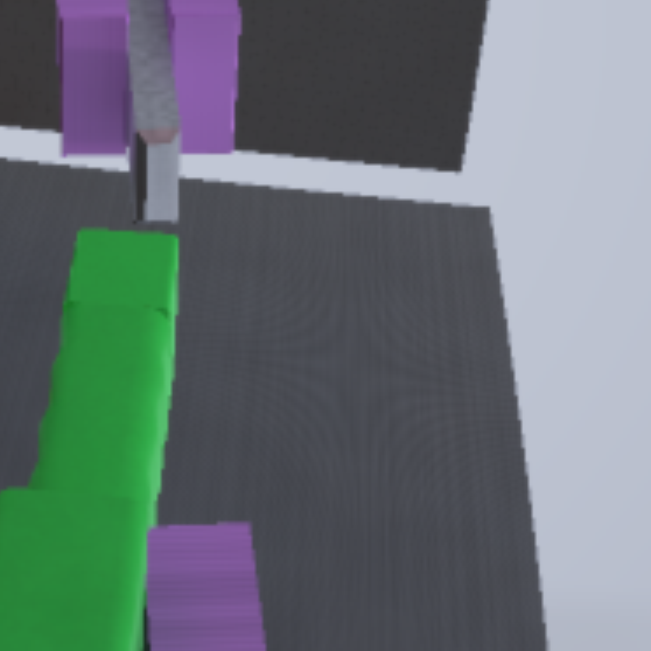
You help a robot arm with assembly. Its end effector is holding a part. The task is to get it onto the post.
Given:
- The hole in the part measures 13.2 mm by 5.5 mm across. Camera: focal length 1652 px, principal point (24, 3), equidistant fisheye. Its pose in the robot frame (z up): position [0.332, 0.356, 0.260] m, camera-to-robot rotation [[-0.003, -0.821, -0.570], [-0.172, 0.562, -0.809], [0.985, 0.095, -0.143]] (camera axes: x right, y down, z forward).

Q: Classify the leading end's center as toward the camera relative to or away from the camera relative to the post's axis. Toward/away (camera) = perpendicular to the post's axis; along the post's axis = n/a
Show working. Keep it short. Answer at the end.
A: Leading end at (127, 302), post at (157, 183)
Gap along the axis ≈ 25.8 mm
Pushed straight on, it lands at (115, 140)
Its miss has a component of 46.4 px toward the camera
Scale that way ≈ 7.75 px/mm
Offset = 46.4 / 7.75 = 6.0 mm
Answer: Toward
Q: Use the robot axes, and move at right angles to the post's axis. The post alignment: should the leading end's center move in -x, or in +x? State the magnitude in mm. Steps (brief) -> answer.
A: Move right ≈ 4.0 mm, along [0.11, -0.18, 0.98]
Move away from the camera ≈ 6.0 mm, along [-0.99, 0.06, 0.12]
x: 4.0 × 0.11 + 6.0 × -0.99 = -5.5 mm
Answer: 5.5 mm -x
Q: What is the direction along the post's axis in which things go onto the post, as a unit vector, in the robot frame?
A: [-0.08, -0.98, -0.17]
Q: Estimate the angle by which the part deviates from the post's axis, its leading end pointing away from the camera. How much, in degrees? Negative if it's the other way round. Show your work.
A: If it were straight, the part would be seen about 41° from end-on
It's seen about 40° from end-on
Its tail end leans 41 - 40 = 1° toward the camera, so its leading end points away from the camera
Answer: 1
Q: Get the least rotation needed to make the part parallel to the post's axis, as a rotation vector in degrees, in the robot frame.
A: [8, -1, 1]
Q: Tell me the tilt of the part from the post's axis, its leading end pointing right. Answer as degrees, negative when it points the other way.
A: 8
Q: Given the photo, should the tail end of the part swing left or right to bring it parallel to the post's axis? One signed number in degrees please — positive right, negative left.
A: 8
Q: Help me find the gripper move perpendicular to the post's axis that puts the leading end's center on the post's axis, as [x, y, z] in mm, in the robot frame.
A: [-5.5, -0.3, 4.7]
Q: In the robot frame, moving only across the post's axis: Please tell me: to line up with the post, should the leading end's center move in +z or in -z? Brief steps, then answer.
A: Move right ≈ 4.0 mm, along [0.11, -0.18, 0.98]
Move away from the camera ≈ 6.0 mm, along [-0.99, 0.06, 0.12]
z: 4.0 × 0.98 + 6.0 × 0.12 = 4.6 mm
Answer: +z
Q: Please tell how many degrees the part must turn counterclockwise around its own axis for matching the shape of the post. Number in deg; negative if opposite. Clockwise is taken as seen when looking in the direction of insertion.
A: 0
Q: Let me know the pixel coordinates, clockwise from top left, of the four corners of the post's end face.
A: (147, 144), (170, 144), (167, 220), (145, 221)
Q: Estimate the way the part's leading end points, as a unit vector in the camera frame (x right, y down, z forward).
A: [0.15, -0.49, 0.86]
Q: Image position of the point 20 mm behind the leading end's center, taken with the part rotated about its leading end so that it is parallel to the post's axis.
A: (138, 459)
